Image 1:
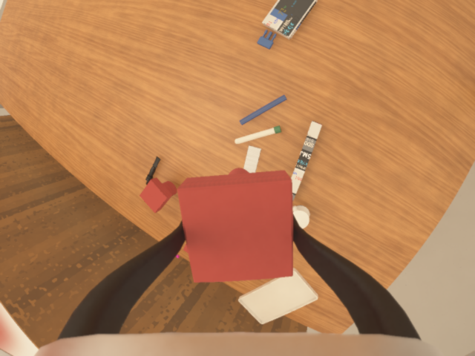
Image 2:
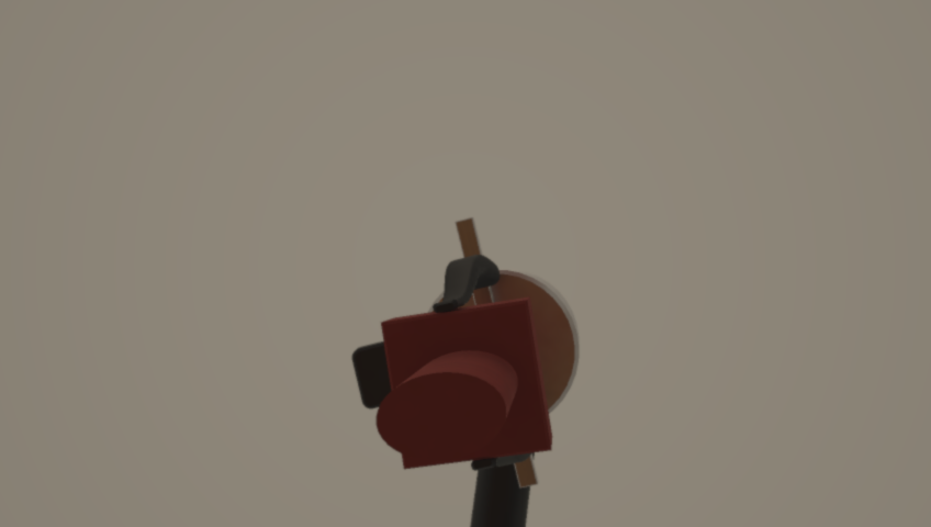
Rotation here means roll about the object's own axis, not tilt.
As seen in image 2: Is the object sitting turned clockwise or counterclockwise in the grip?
clockwise
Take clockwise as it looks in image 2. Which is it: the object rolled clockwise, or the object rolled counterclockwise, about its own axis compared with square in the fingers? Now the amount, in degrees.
5° clockwise
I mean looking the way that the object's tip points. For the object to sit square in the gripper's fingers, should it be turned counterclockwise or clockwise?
clockwise
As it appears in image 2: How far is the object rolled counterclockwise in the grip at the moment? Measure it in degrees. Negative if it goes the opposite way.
-5
